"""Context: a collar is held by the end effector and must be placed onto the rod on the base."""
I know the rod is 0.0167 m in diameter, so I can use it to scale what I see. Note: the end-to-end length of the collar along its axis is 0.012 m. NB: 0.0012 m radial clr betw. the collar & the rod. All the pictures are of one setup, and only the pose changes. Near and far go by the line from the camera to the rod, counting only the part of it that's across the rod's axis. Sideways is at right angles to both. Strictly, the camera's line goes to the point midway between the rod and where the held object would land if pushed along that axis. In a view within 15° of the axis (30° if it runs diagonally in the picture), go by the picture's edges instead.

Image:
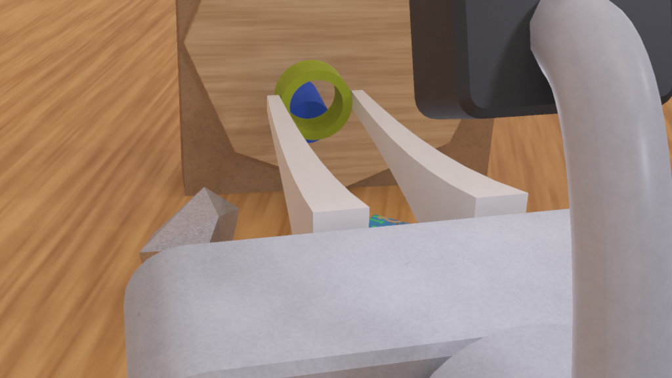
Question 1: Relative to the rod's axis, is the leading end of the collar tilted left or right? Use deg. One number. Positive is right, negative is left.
-2
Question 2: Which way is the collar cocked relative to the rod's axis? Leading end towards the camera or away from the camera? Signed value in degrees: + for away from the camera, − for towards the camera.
-1
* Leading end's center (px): [309, 94]

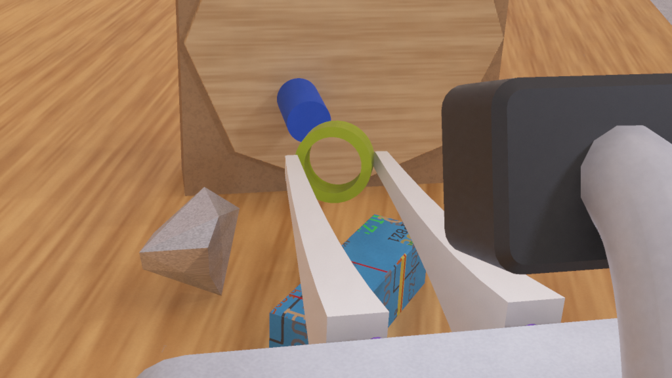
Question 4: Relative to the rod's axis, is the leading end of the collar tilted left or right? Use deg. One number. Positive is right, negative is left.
12
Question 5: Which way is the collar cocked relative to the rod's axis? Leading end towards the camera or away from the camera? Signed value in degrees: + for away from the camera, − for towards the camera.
18
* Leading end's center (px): [337, 157]

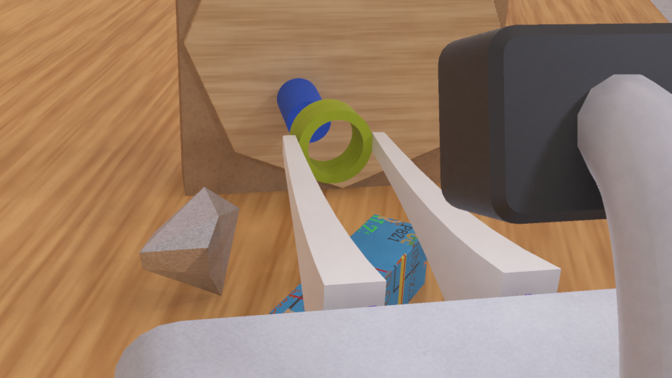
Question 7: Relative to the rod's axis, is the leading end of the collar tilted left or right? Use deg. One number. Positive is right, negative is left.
-6
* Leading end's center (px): [325, 135]

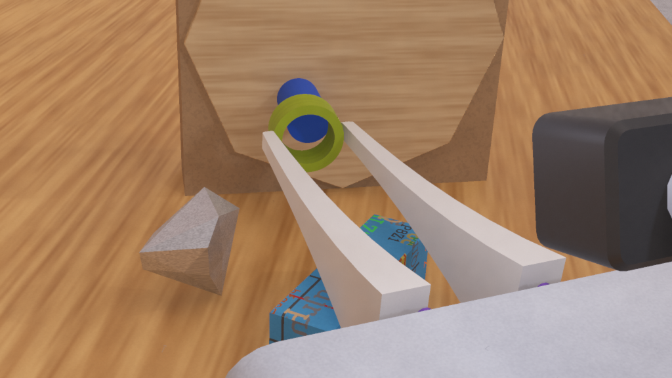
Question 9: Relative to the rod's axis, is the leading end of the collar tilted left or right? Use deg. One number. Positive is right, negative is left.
0
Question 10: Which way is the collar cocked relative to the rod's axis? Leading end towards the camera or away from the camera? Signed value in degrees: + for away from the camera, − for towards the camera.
0
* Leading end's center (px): [302, 126]

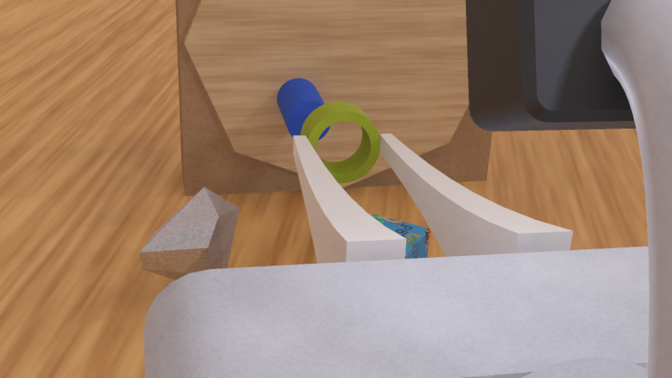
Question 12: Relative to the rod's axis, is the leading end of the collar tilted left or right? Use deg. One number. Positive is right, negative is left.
-2
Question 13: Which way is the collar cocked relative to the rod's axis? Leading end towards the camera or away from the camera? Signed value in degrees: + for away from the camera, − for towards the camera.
3
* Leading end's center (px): [336, 136]

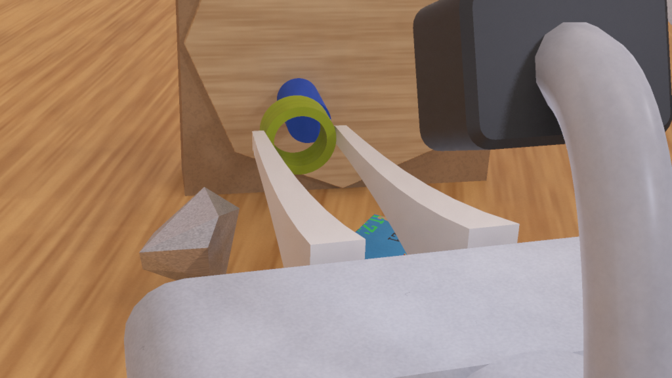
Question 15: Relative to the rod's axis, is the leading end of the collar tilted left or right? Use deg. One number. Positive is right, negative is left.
-1
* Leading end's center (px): [294, 128]

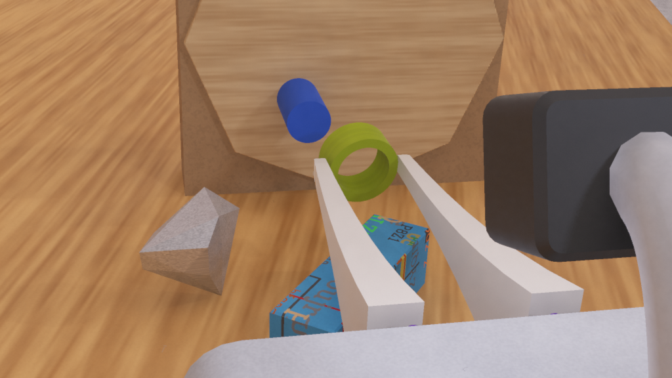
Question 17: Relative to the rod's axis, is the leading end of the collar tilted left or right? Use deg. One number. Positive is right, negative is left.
-2
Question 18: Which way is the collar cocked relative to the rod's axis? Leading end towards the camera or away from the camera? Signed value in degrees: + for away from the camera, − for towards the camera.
-10
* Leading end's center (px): [352, 153]

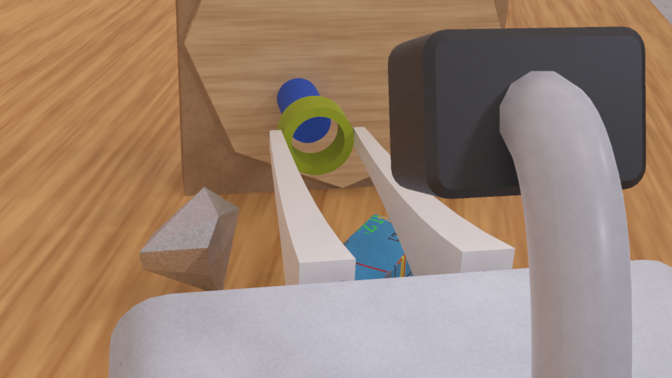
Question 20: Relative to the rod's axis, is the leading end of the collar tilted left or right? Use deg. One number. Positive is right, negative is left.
0
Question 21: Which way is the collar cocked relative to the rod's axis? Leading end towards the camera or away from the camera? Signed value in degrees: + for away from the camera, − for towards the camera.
0
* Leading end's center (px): [312, 129]
